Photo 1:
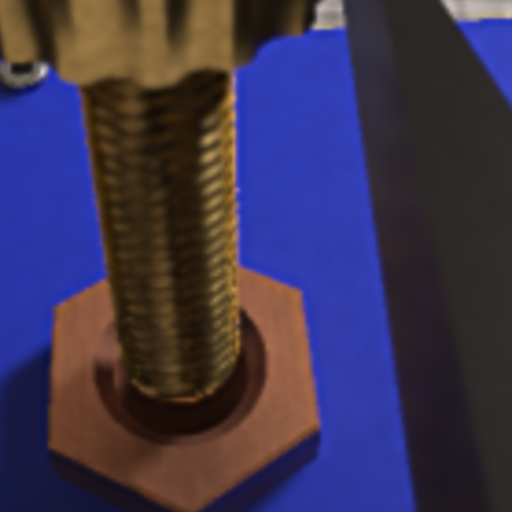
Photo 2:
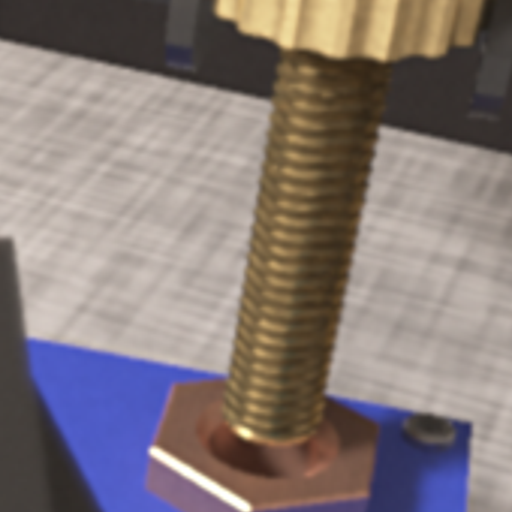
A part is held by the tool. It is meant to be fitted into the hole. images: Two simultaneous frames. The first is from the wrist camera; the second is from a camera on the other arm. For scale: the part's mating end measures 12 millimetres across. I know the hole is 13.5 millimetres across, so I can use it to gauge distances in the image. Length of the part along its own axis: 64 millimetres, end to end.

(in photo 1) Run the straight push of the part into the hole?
Yes. It's lined up and straight, so guide it straight in.
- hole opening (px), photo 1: [180, 362]
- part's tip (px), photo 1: [179, 348]
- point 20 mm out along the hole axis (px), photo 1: [170, 242]
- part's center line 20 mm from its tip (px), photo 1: [168, 224]
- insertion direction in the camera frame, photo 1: [0.04, 0.75, 0.66]
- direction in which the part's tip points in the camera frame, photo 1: [0.04, 0.75, 0.66]
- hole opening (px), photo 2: [267, 434]
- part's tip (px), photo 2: [270, 417]
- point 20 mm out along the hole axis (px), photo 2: [292, 295]
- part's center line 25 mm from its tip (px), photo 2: [303, 237]
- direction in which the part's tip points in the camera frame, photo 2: [-0.01, 0.80, 0.60]
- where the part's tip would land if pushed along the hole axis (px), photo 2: [267, 434]
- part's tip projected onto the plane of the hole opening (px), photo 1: [180, 362]
